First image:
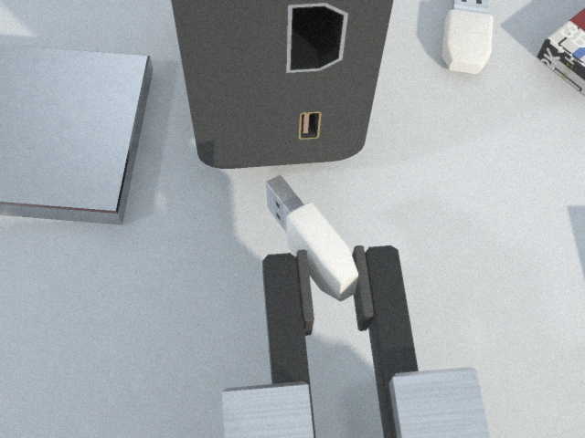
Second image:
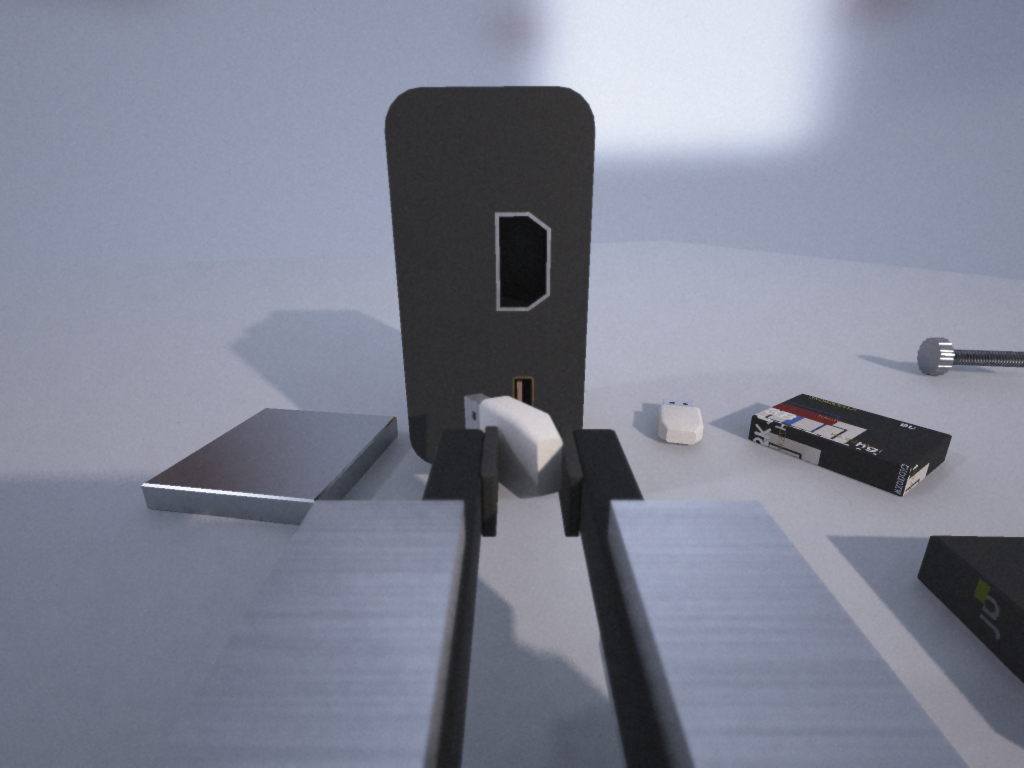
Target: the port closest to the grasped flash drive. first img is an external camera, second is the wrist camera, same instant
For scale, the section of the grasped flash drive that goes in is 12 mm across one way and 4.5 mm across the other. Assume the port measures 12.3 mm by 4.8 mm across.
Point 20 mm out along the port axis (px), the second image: [524, 430]
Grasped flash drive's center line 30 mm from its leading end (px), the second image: [539, 460]
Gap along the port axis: 21.8 mm
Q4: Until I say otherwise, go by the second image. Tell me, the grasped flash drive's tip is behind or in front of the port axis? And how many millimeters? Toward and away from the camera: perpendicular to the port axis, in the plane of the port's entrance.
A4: In front, 3.1 mm
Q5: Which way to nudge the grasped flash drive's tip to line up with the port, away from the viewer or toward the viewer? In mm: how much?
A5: Away, 3.1 mm
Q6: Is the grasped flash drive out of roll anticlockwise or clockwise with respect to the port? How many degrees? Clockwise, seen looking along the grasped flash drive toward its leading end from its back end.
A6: Clockwise, 0.4°
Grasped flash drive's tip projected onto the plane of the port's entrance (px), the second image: [479, 386]
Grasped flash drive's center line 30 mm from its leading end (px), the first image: [339, 276]
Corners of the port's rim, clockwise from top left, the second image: [514, 378], [531, 378], [531, 420], [514, 420]
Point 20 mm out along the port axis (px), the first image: [317, 189]
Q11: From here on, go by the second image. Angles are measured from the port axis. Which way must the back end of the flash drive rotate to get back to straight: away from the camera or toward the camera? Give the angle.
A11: Away from the camera, 9.5°
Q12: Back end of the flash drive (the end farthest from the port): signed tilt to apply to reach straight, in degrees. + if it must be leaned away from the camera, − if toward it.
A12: 9.5°
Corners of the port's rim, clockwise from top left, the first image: [301, 113], [319, 112], [317, 137], [300, 138]
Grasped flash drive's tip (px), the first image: [273, 191]
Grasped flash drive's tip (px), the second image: [474, 419]
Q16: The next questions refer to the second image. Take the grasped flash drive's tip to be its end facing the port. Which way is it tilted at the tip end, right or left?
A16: left
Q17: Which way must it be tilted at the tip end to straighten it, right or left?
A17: right
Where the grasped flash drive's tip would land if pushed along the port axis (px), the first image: [266, 121]
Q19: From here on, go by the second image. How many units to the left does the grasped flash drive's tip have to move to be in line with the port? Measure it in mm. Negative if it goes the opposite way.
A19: -12.0
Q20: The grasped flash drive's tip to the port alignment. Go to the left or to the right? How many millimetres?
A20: Right, 12.0 mm
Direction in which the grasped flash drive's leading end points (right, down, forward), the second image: [-0.46, -0.18, 0.87]
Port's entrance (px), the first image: [309, 125]
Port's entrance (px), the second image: [523, 399]
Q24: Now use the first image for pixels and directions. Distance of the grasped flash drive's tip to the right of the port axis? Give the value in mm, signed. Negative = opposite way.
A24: -11.5
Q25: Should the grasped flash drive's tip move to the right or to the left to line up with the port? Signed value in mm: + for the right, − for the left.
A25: 11.5
